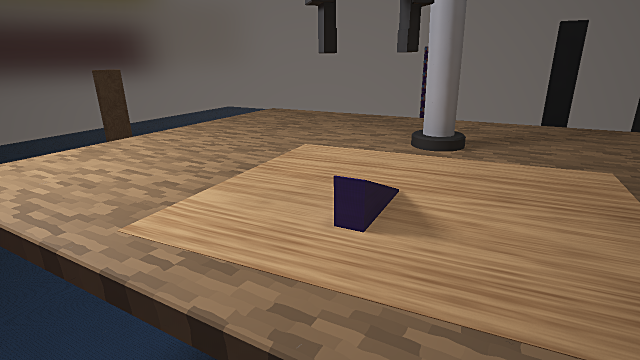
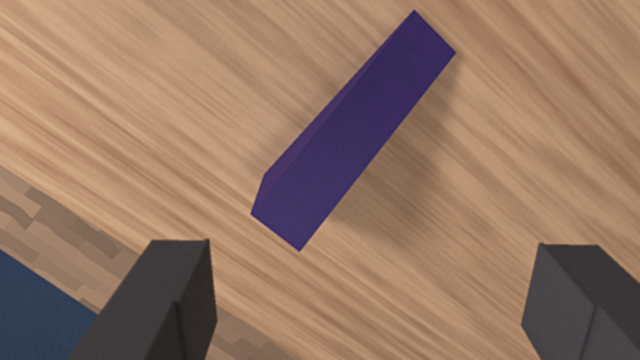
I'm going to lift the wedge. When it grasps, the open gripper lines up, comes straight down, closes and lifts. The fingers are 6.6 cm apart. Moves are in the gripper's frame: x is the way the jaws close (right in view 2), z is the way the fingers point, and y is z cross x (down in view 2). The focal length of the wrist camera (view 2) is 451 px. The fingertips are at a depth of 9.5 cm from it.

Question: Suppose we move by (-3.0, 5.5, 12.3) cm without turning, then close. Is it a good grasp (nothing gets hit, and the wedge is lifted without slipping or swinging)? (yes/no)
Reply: no

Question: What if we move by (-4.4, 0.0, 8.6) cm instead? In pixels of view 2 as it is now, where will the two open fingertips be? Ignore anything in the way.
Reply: (153, 149) and (323, 151)
